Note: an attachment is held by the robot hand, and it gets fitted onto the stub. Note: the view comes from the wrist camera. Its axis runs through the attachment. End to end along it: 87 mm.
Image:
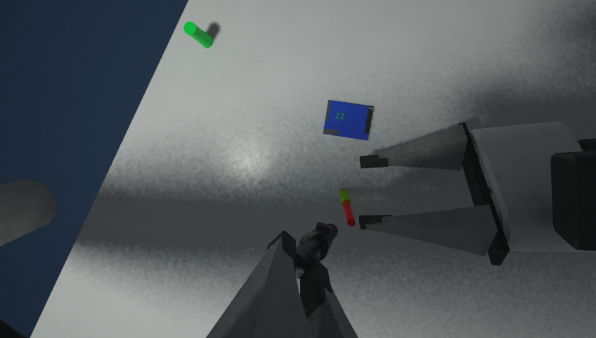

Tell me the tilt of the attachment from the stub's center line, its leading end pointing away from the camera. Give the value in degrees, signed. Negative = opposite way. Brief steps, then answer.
Leading end at (330, 230)
50 mm back along its center line: (314, 246)
If it were straight, that would be at (331, 262)
The difference has a component of 16.8 px nearer to the camera
At about 1.82 px/mm, that's 16.8 / 1.82 = 9.2 mm
Its tail end leans asin(9.2 / 50) = 11° that way, so its leading end points further from the camera
So: 11

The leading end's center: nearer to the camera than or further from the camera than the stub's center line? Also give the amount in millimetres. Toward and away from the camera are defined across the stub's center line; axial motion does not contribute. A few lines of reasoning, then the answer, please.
Leading end at (330, 230), stub at (351, 222)
Gap along the axis ≈ 8.9 mm
Pushed straight on, it lands at (330, 226)
Its miss has a component of 1.6 px further from the camera
Scale that way ≈ 1.33 px/mm
Offset = 1.6 / 1.33 = 1.2 mm
So: further, 1.2 mm

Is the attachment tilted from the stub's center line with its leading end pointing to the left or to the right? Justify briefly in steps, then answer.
Leading end at (330, 230)
50 mm back along its center line: (314, 246)
If it were straight, that would be at (331, 262)
The difference has a component of 14.5 px to the left
At about 1.88 px/mm, that's 14.5 / 1.88 = 7.7 mm
Its tail end leans asin(7.7 / 50) = 9° that way, so its leading end points to the right
So: right

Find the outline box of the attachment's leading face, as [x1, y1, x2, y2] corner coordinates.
[323, 223, 337, 238]

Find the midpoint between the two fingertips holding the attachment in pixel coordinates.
(297, 258)

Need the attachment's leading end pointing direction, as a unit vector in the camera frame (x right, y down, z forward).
[0.28, 0.05, 0.96]

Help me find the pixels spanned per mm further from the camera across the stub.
1.3
